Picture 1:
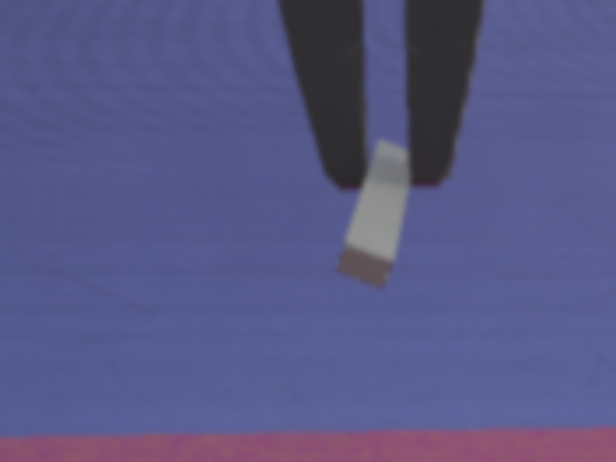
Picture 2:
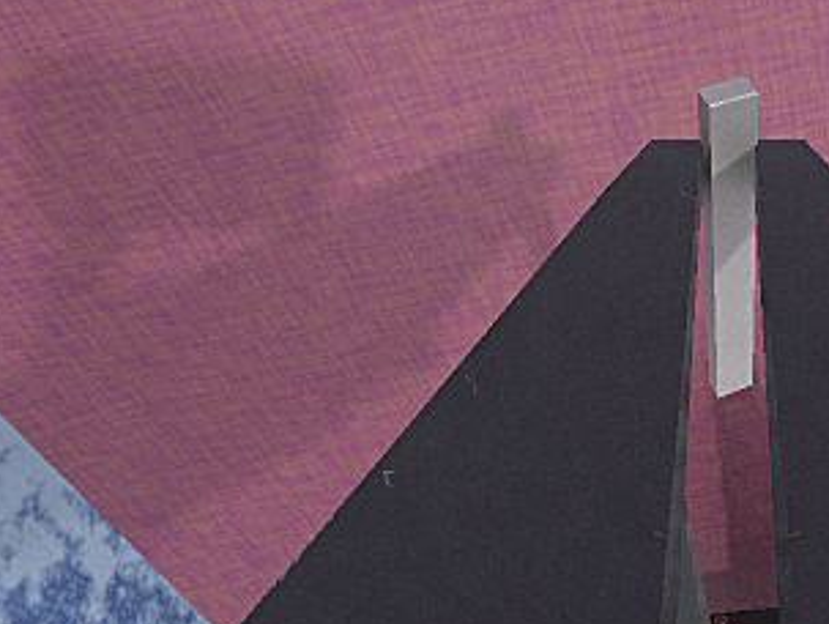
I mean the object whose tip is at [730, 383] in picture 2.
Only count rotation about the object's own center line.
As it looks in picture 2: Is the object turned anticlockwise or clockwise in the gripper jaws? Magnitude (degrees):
anticlockwise, 24°
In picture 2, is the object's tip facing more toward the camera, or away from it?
away
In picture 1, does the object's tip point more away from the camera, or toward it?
toward
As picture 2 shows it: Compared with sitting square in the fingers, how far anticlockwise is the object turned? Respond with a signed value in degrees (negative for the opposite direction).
24
